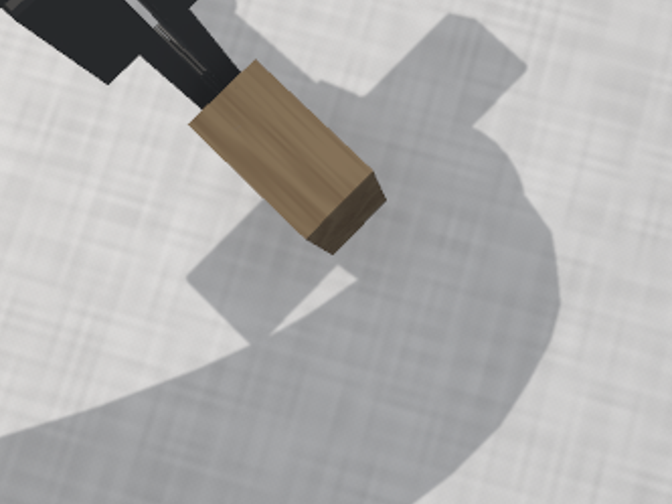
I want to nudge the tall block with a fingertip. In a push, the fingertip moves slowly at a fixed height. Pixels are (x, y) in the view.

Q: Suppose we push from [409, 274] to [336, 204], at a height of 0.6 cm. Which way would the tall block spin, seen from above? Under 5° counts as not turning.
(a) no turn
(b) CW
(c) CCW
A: a
